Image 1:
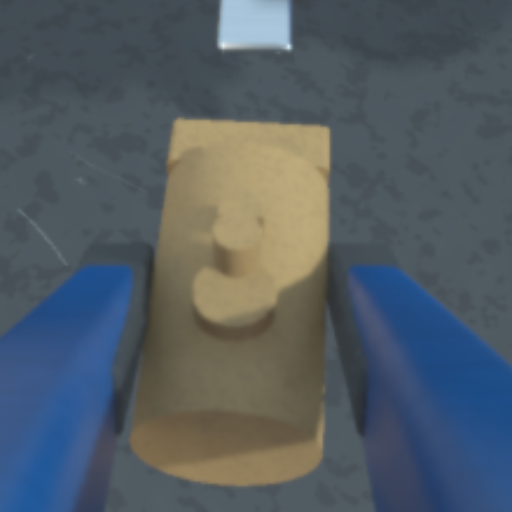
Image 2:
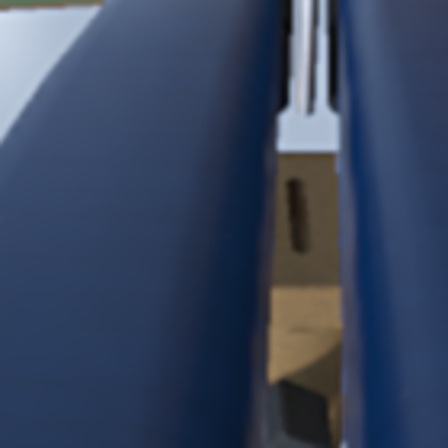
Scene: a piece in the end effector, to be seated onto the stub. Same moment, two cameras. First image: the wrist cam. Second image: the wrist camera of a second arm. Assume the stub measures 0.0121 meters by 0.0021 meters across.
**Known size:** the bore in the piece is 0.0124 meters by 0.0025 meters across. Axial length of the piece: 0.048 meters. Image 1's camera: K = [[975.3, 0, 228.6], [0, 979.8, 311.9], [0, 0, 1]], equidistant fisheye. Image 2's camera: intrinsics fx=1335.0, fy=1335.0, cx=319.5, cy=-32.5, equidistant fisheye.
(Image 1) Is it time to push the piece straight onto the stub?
No. Tilt the piece's rear end 2 degrees right and 3 degrees farther from the camera, pivoting on its leading end. Then push it straight on.
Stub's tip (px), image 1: (254, 50)
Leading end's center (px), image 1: (251, 150)
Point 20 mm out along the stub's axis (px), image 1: (251, 143)
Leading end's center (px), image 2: (298, 215)
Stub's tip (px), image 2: (302, 82)
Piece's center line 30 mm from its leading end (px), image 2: (283, 357)
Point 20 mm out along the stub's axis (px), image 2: (298, 207)
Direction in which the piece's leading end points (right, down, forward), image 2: [0.08, -0.78, -0.61]
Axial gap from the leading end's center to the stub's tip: 21.3 mm
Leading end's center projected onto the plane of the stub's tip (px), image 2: (302, 82)
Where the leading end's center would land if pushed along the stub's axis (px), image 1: (254, 50)

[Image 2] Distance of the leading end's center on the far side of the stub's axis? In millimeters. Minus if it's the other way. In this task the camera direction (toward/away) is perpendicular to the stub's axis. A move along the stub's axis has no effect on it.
0.1

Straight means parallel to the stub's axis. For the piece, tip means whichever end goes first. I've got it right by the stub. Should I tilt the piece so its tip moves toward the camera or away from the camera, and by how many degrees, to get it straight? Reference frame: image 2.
Tip away from the camera, 2°

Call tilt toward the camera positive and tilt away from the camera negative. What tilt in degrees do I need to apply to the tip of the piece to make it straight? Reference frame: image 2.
-2°
